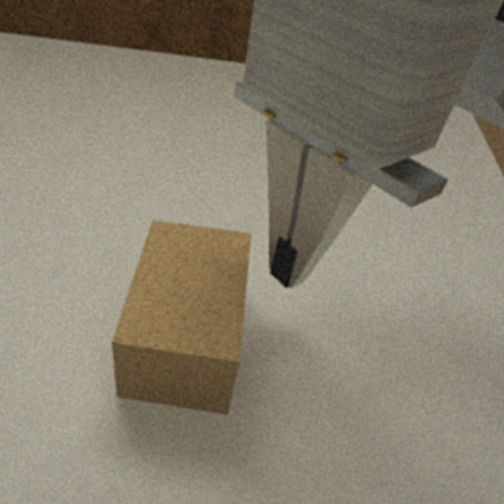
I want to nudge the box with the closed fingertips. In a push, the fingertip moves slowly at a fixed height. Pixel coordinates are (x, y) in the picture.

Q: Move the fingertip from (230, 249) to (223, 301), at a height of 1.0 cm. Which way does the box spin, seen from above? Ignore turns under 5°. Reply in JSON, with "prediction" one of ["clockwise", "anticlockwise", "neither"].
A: {"prediction": "clockwise"}
